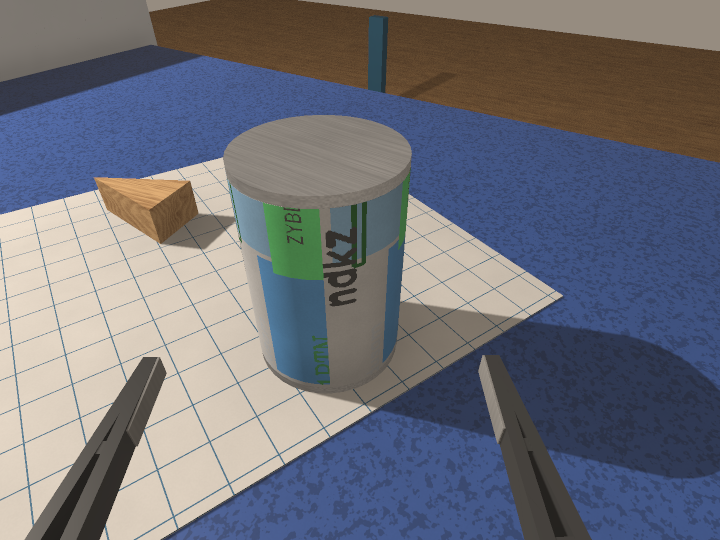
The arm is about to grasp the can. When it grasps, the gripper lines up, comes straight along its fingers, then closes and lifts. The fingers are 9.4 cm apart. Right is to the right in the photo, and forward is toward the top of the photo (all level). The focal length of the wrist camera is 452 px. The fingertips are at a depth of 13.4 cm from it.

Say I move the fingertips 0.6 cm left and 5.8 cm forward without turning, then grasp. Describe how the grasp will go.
A finger catches its edge, and pushes it aside.

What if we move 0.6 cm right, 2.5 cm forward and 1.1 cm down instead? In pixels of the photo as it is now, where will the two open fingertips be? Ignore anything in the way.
[211, 327] and [476, 325]

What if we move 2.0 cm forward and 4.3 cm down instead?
[210, 394] and [451, 392]
